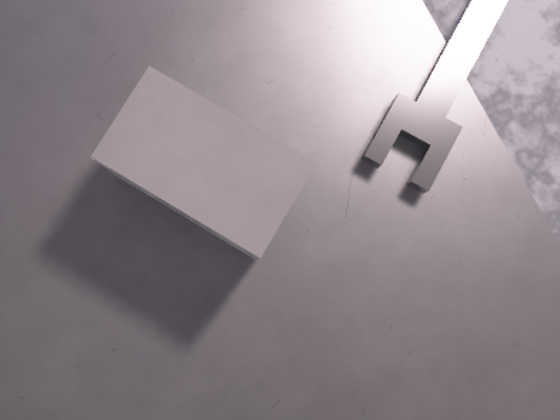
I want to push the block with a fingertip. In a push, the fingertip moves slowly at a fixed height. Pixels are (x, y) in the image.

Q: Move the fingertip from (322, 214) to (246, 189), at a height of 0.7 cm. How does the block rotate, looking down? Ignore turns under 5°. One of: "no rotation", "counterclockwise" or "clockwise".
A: no rotation
